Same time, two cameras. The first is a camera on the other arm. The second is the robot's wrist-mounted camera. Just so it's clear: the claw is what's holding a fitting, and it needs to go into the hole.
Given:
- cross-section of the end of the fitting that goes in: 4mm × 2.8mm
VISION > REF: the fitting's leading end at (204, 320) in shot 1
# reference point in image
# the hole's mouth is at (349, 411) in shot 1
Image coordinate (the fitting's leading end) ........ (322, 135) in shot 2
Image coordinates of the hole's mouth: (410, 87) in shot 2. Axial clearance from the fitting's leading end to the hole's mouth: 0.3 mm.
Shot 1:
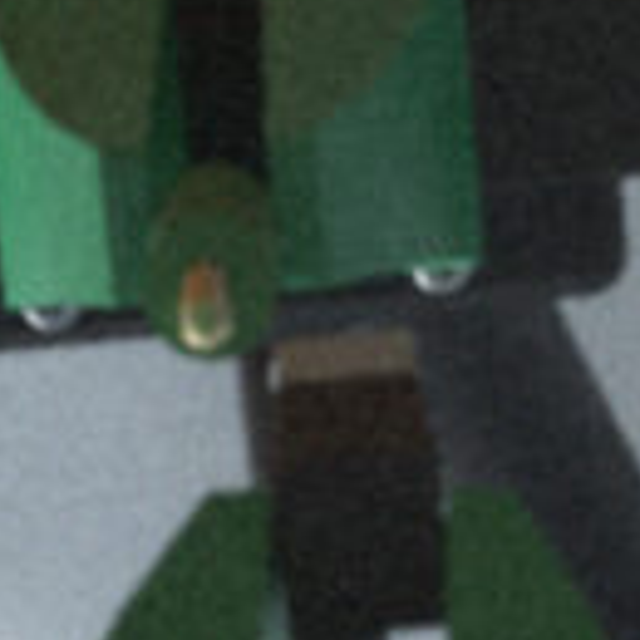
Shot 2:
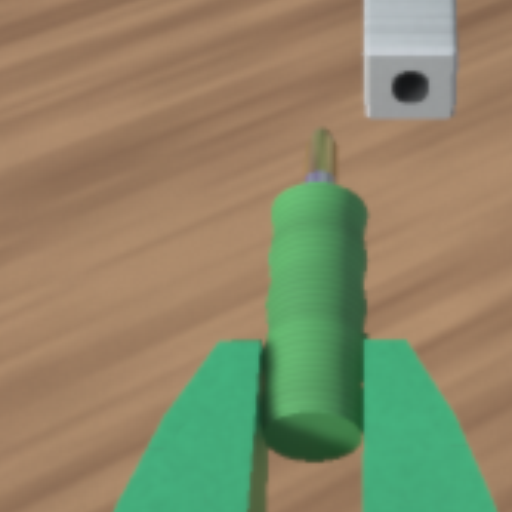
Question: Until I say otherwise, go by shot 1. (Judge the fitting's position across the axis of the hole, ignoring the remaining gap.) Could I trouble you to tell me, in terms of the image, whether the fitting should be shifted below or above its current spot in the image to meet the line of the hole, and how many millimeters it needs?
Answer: Below, 5.3 mm
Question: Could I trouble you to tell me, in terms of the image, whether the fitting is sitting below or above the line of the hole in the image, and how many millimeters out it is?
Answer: Above, 5.3 mm
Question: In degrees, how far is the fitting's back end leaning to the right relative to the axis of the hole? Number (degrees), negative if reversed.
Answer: 0
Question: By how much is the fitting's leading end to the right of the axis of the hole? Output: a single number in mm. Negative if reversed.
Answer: -8.0
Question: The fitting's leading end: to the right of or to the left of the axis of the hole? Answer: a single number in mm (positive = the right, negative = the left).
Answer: -8.0
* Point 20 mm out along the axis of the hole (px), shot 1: (341, 330)
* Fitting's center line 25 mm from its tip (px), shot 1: (217, 235)
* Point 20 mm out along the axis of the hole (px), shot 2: (413, 293)
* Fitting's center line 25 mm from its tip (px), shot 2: (313, 395)
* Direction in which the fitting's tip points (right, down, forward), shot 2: [-0.01, -0.79, 0.61]
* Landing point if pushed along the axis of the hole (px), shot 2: (322, 132)
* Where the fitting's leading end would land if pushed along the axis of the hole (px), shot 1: (204, 321)
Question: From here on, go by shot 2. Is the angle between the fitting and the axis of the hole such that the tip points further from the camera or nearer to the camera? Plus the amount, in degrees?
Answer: 0°
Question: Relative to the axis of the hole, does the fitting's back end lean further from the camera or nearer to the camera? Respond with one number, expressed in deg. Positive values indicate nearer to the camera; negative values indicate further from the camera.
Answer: 0
